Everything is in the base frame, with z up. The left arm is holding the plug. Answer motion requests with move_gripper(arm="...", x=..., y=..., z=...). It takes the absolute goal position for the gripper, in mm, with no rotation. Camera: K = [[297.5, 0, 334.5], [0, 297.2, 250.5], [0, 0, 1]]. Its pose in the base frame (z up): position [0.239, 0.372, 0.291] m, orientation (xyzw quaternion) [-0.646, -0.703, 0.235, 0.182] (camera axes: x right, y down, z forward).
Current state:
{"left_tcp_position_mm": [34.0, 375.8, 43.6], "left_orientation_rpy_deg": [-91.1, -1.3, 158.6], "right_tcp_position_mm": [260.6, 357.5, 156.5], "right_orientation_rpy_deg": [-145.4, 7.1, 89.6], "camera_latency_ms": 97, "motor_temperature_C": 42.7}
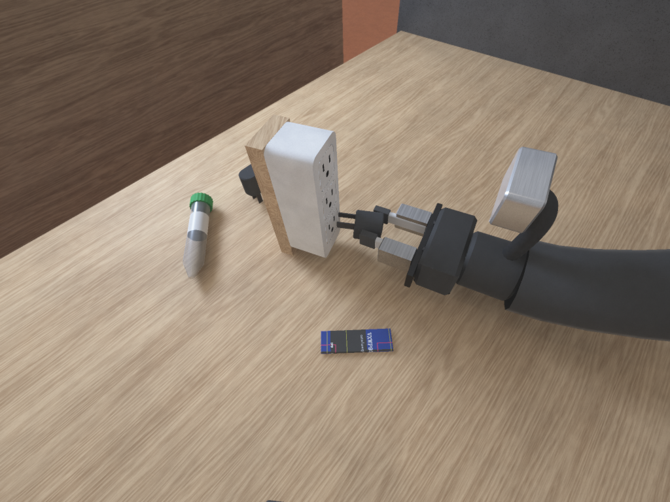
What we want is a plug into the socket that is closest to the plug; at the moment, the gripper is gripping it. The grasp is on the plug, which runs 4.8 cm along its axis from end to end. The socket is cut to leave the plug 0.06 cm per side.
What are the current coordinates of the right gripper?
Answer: [260.6, 357.5, 156.5]

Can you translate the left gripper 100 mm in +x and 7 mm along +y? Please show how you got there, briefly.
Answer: Now at [34.0, 375.8, 43.6]
Move by [100.0, 7.0, 0.0]
x: 34.0 + 100.0 = 134.0
y: 375.8 + 7.0 = 382.8
z: 43.6 + 0.0 = 43.6
Answer: move_gripper(arm="left", x=134.0, y=382.8, z=43.6)
